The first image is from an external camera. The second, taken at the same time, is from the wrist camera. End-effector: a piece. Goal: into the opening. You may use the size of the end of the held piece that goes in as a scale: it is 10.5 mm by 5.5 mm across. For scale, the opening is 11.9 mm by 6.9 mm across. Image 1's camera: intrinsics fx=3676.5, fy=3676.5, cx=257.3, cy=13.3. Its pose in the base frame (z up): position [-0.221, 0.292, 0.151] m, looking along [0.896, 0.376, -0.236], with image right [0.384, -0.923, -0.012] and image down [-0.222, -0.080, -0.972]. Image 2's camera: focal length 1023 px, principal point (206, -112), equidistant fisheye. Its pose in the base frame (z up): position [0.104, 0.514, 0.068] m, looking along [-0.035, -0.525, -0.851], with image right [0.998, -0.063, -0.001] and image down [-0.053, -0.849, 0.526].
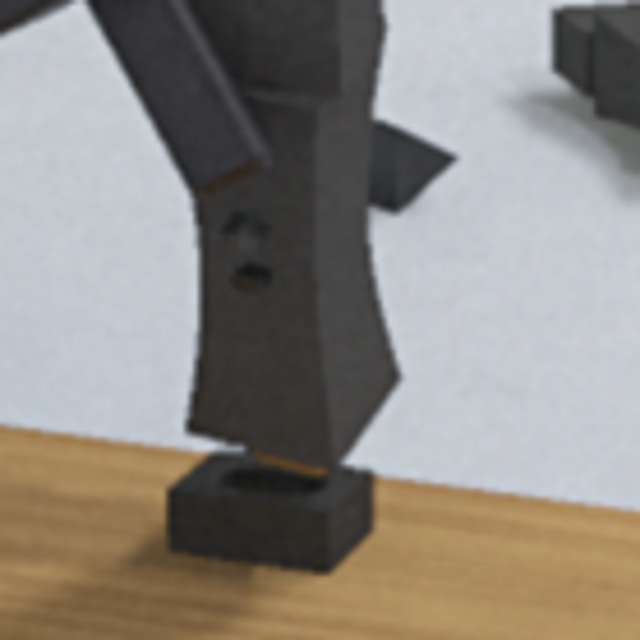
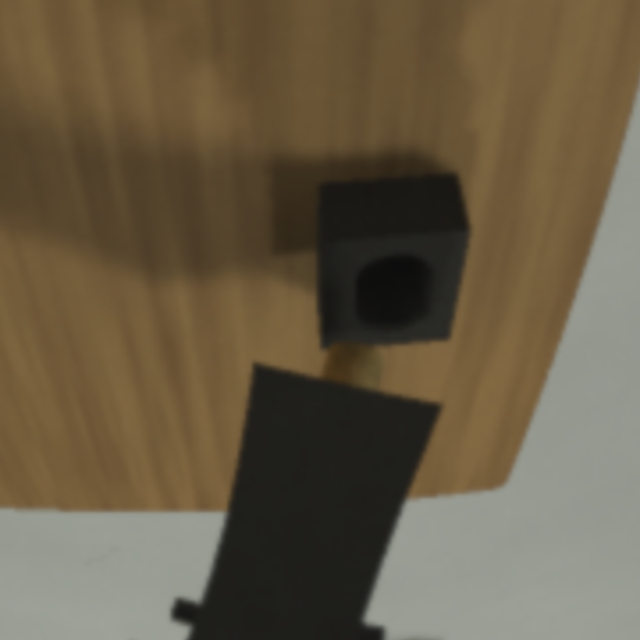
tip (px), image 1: (296, 453)
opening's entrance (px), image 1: (270, 479)
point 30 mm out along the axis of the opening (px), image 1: (267, 206)
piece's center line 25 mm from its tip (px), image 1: (285, 257)
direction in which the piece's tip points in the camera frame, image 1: [0.05, 0.85, 0.53]
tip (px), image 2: (354, 365)
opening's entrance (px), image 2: (391, 295)
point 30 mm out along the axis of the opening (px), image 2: (432, 590)
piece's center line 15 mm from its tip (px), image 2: (314, 507)
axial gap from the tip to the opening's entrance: 5 mm
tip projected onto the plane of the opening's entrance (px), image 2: (349, 324)
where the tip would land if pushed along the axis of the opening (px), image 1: (297, 497)
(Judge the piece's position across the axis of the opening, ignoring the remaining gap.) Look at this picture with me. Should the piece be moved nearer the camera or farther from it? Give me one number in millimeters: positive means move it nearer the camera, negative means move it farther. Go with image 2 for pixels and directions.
+4 mm
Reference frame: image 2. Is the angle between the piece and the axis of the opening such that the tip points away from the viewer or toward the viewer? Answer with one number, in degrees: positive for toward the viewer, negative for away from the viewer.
3
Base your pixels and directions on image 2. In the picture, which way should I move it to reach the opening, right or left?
right
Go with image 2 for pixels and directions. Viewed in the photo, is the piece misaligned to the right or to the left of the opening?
Left
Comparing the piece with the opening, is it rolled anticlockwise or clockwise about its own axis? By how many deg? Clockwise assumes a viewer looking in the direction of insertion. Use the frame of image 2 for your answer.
4° clockwise
